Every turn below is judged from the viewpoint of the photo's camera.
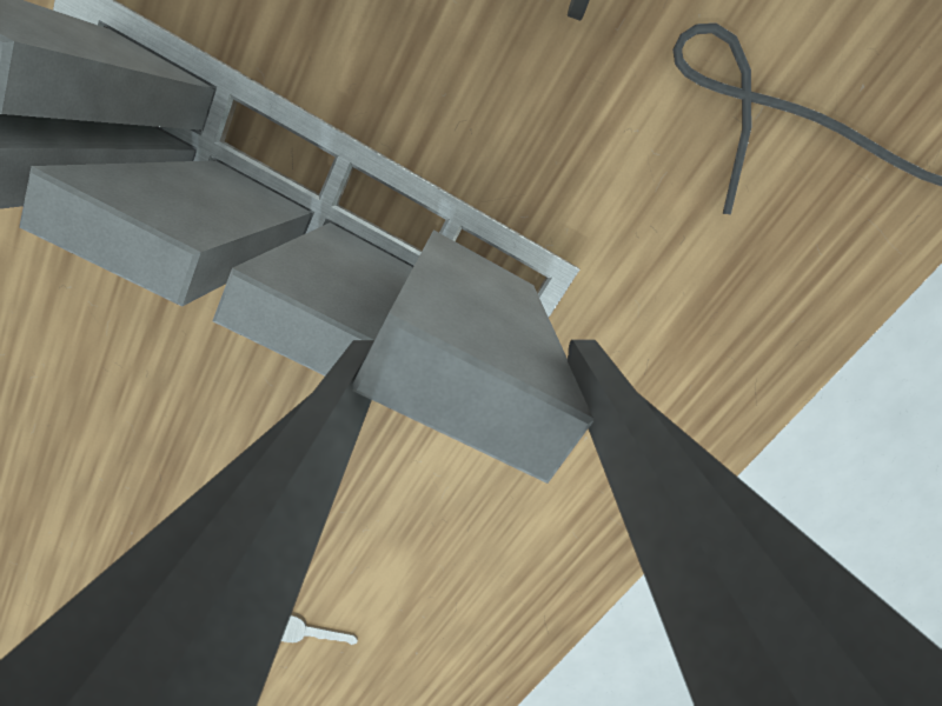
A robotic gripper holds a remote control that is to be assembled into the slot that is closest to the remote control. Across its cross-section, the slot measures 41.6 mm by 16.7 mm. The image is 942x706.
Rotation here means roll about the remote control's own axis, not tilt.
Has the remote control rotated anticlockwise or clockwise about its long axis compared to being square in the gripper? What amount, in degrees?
clockwise, 29°
